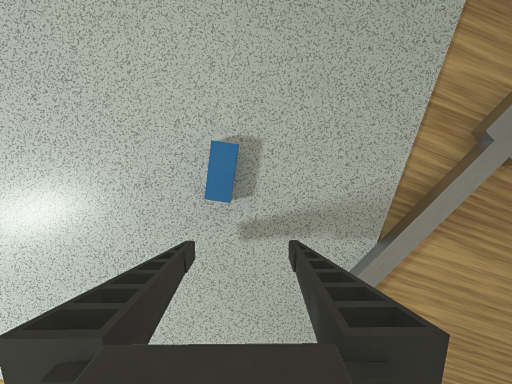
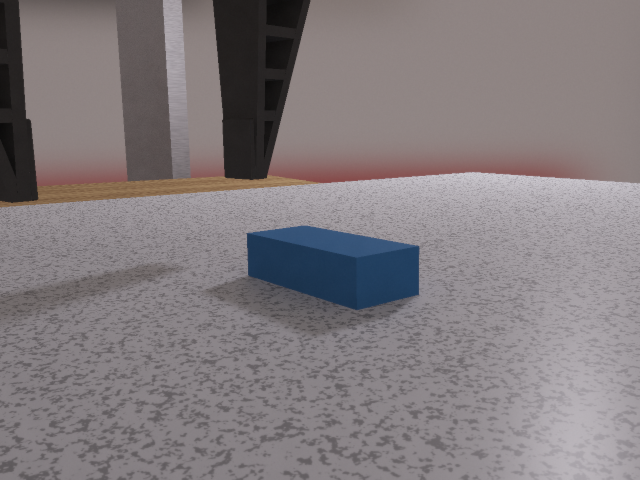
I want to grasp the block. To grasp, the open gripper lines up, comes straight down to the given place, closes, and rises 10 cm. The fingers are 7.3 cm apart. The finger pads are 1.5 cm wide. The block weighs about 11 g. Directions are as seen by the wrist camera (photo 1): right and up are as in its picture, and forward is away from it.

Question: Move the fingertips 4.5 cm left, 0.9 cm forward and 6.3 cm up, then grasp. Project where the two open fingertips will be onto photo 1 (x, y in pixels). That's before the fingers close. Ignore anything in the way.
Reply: [144, 170] and [232, 170]

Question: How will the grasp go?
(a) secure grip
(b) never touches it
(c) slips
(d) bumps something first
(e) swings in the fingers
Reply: d
